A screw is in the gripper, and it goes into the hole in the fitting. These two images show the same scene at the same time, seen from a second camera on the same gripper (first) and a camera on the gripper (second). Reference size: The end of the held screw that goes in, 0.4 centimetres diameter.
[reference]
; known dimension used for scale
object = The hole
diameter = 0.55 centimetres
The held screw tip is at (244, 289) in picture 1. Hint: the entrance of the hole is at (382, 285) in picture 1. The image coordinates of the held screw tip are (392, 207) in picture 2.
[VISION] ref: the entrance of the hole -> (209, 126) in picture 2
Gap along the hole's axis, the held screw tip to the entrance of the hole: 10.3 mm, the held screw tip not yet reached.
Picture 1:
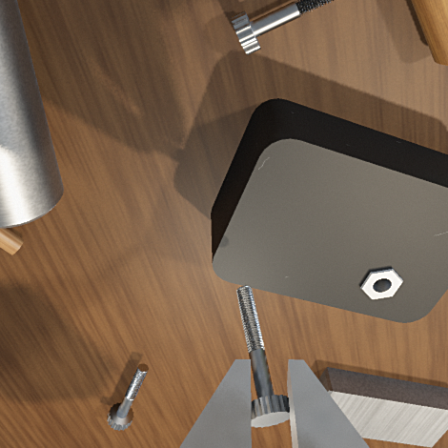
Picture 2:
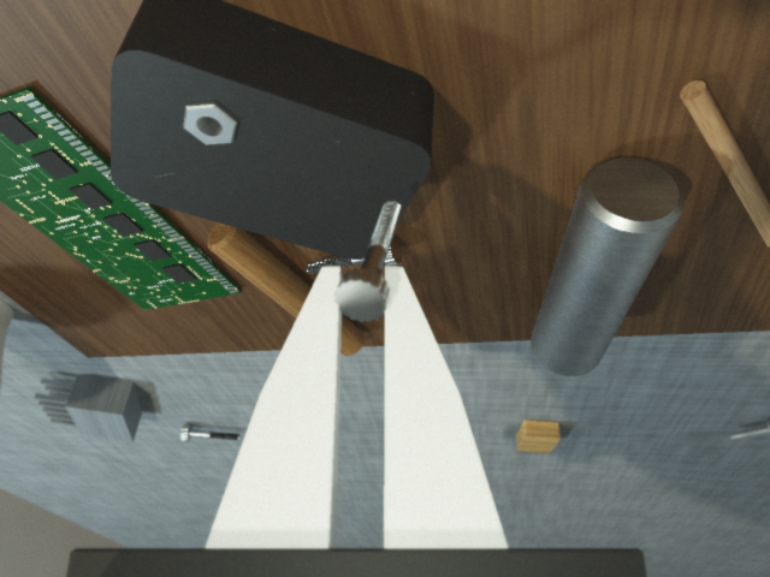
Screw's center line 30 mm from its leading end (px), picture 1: (269, 412)
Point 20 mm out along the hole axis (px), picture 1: (404, 341)
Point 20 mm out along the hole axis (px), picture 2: (185, 197)
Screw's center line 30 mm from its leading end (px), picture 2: (362, 296)
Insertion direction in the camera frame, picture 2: [0.07, -0.83, 0.55]
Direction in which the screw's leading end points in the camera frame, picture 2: [0.19, -0.62, 0.76]
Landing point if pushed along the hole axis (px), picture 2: (395, 172)
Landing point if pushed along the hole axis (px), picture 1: (241, 261)
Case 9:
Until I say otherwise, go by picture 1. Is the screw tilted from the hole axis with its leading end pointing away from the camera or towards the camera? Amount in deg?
Towards, 18 degrees
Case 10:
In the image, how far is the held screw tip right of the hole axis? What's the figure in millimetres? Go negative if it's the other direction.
-35
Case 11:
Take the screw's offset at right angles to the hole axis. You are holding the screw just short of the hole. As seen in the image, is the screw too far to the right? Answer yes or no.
No
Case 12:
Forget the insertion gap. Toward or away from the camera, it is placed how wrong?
Too much toward the camera
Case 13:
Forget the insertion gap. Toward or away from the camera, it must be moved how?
Away from the camera
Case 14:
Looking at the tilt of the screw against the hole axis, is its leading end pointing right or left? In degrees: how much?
Left, 2 degrees
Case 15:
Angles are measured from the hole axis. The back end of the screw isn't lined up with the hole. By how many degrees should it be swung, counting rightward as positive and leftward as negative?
-2°
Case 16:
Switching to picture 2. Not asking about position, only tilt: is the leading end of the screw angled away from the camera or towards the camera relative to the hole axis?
Away
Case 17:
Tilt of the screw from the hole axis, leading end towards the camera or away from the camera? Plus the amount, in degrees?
Away, 15 degrees
